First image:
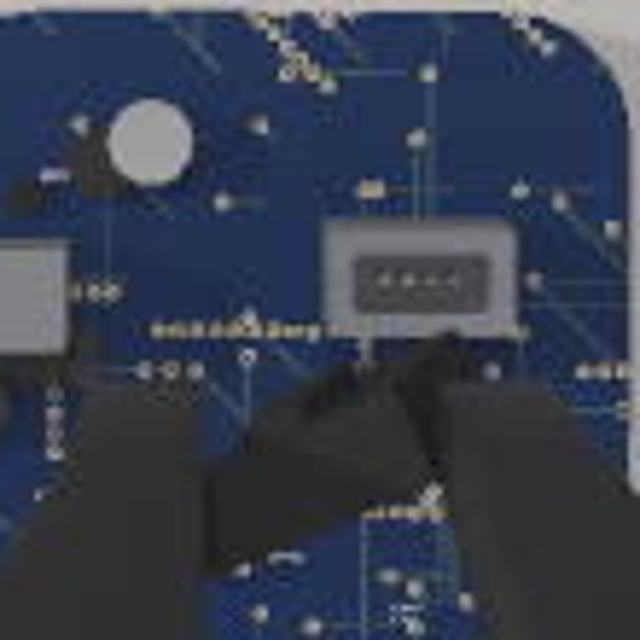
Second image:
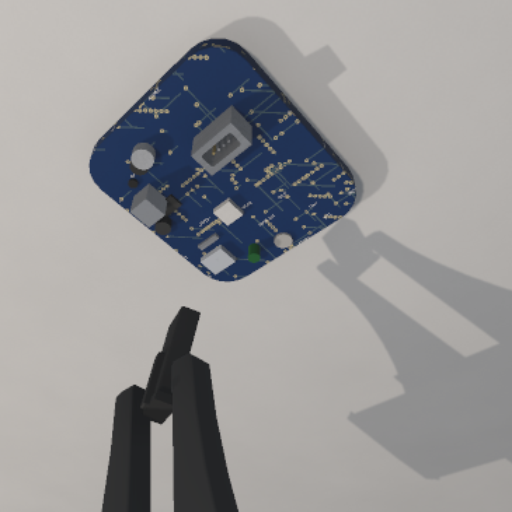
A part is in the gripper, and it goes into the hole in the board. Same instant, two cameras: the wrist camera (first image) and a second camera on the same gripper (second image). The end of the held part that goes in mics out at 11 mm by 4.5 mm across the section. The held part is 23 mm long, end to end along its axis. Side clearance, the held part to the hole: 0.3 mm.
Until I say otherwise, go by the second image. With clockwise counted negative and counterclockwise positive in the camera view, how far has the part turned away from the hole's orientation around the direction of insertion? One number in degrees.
+26°
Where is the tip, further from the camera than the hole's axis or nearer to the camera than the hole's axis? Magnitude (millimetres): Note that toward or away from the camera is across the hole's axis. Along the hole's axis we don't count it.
4.5 mm further
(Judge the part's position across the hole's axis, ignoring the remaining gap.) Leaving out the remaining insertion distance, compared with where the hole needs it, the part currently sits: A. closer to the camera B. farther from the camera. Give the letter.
B
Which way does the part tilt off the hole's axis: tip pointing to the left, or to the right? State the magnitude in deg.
8 deg right
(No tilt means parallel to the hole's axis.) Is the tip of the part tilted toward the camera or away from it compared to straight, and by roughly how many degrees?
Toward the camera, 11°
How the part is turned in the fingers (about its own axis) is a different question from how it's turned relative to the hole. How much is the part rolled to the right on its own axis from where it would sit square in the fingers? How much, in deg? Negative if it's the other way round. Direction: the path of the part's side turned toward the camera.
-26
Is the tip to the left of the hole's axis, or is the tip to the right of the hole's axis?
Left
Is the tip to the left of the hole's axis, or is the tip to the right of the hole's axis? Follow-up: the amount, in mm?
5.3 mm left
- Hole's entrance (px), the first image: (421, 283)
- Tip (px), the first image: (387, 398)
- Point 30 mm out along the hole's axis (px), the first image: (453, 331)
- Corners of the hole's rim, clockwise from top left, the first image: (352, 253), (490, 253), (490, 314), (352, 314)
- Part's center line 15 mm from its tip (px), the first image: (335, 451)
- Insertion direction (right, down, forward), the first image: [0.02, -0.02, 1.00]
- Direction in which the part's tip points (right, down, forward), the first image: [0.26, -0.05, 0.96]
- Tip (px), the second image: (184, 319)
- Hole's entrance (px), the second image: (221, 150)
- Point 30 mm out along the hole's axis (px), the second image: (216, 211)
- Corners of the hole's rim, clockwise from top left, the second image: (200, 156), (230, 132), (241, 144), (212, 167)
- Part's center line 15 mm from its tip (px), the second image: (168, 377)
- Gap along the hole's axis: 64.9 mm
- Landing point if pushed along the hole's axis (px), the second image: (202, 162)
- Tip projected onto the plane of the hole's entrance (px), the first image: (339, 273)
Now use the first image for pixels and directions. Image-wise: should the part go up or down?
Down
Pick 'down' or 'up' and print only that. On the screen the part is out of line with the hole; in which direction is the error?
up
